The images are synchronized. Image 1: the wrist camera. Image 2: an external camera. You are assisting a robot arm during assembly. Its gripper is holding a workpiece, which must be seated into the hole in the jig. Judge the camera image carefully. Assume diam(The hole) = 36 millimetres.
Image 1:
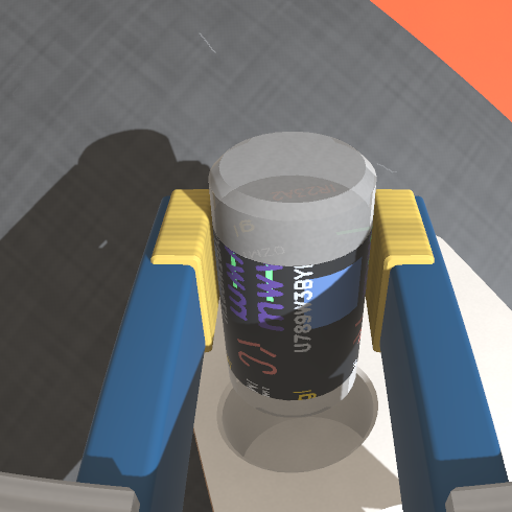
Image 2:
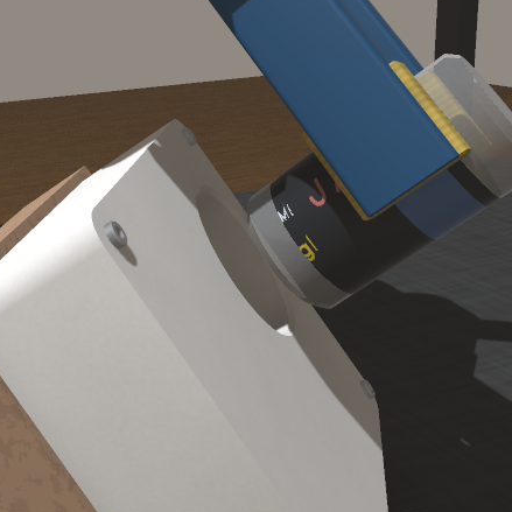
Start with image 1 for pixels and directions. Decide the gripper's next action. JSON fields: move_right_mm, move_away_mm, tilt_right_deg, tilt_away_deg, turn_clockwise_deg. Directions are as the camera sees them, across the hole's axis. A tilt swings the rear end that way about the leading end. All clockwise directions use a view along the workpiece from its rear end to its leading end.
{"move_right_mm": -0.2, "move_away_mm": -3.8, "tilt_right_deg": -5, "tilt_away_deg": 4, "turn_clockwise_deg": 0}
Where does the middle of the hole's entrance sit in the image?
(296, 405)
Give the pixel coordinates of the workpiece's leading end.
(292, 371)
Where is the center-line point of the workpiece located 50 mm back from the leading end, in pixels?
(292, 184)
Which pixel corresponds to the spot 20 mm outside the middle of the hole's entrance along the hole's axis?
(287, 345)
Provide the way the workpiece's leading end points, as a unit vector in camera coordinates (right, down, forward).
[0.00, 0.81, 0.58]
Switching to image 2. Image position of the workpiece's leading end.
(285, 255)
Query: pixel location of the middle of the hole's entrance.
(246, 258)
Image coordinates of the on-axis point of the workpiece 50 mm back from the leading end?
(483, 118)
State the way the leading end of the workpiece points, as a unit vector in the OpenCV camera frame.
[-0.70, 0.60, 0.39]
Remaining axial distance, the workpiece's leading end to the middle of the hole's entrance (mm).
7.8 mm
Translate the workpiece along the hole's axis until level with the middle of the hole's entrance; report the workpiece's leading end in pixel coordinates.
(255, 272)
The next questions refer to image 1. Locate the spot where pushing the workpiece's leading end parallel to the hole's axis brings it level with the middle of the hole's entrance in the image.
(295, 394)
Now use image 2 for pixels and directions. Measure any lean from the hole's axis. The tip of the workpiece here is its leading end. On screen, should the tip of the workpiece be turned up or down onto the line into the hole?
up
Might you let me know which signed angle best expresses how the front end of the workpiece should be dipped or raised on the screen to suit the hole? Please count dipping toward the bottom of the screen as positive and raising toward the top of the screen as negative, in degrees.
-3.7°
